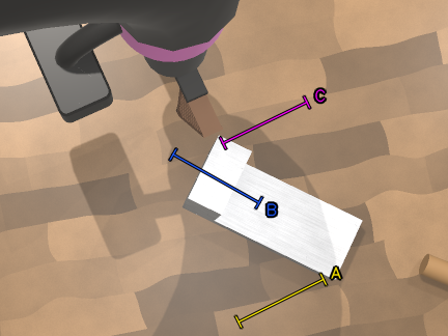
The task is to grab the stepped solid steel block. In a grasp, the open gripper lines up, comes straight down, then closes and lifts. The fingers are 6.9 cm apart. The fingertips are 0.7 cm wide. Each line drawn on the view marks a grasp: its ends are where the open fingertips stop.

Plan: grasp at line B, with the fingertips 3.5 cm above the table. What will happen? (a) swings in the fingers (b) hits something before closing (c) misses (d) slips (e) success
e
